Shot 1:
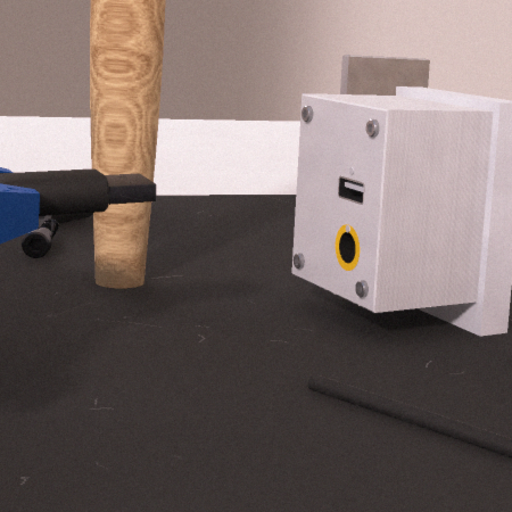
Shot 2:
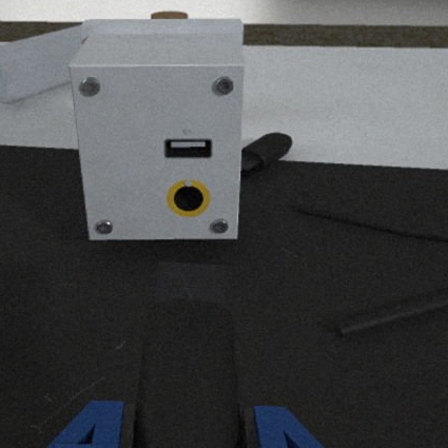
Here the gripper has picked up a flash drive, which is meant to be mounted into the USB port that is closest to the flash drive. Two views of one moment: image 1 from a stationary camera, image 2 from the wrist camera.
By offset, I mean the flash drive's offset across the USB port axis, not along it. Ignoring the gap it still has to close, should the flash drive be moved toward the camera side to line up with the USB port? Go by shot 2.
No
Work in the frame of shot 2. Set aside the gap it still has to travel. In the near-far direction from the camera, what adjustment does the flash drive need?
Move it farther from the camera.
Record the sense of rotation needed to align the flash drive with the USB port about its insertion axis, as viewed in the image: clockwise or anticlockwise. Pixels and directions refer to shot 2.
anticlockwise
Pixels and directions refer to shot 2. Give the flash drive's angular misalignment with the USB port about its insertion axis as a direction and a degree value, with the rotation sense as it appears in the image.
clockwise 4 deg
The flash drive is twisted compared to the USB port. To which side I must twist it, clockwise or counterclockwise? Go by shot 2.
Counterclockwise
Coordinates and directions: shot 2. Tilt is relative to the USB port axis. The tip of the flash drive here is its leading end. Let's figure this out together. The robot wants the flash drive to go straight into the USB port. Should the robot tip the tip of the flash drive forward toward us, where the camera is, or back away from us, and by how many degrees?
Back away from us, 2 degrees.
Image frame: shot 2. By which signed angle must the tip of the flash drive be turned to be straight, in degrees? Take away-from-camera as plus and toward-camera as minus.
+2°
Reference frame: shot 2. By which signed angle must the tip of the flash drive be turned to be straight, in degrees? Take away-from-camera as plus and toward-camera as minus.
+2°
